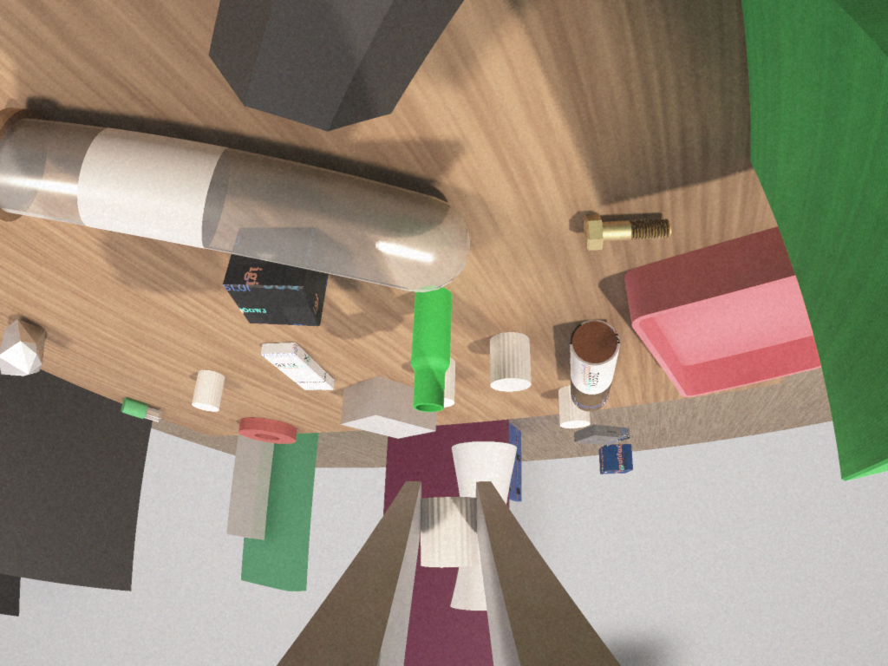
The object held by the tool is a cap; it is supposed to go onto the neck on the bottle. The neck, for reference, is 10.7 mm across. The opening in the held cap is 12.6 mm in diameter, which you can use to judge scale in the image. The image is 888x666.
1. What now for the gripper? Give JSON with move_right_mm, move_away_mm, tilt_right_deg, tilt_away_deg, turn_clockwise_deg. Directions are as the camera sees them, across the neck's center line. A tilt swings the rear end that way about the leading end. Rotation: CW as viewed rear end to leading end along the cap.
{"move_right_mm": -7.6, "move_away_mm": 3.5, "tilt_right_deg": -3, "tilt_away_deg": -1, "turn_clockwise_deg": 0}
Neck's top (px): (428, 408)
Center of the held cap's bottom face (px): (448, 498)
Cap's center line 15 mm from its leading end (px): (449, 545)
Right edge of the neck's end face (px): (443, 408)
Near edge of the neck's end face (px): (428, 403)
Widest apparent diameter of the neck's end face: 31 px
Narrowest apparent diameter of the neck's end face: 9 px
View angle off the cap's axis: 86°
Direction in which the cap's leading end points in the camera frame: [-0.02, -0.92, 0.39]
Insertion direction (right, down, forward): [0.03, -0.91, 0.42]
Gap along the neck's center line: 31.3 mm
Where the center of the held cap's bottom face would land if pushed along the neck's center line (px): (450, 406)
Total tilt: 3°
